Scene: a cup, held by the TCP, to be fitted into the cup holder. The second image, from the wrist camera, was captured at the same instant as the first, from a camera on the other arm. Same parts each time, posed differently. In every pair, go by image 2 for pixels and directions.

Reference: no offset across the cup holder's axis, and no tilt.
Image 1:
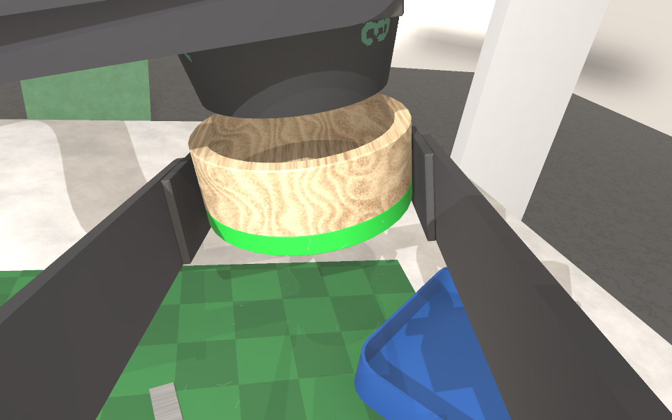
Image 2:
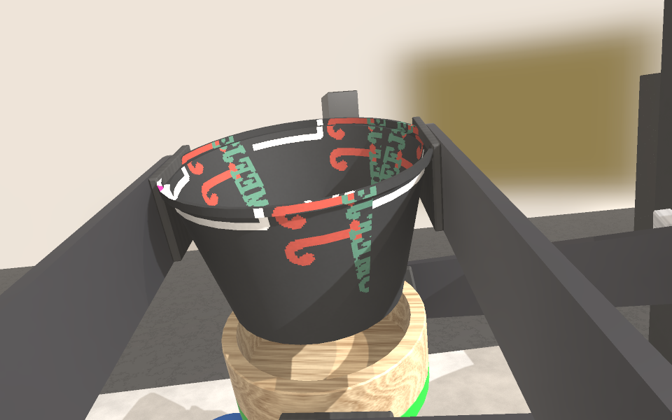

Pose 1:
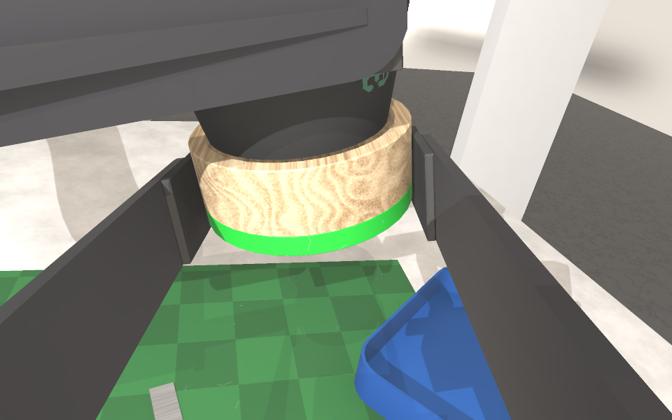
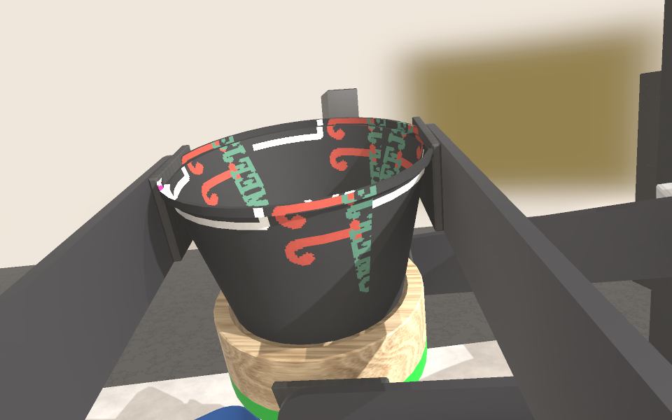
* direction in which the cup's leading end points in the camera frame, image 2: [0.12, 0.91, 0.40]

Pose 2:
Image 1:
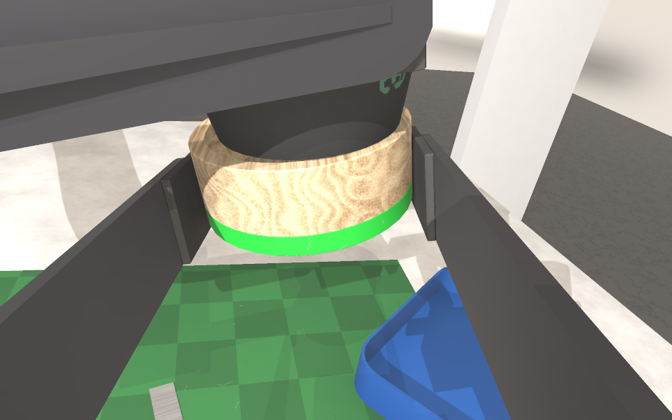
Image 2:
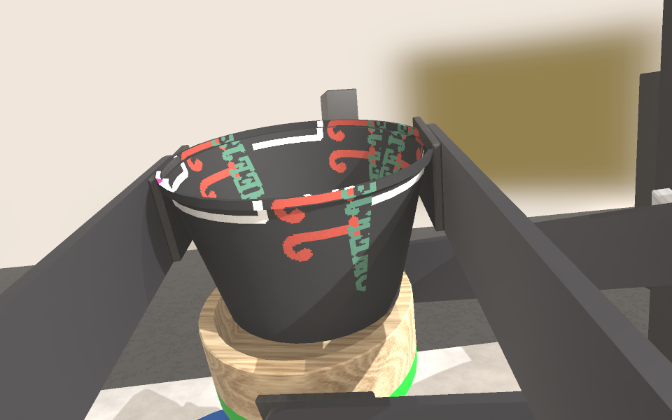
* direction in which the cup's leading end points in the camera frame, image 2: [0.09, 0.92, 0.38]
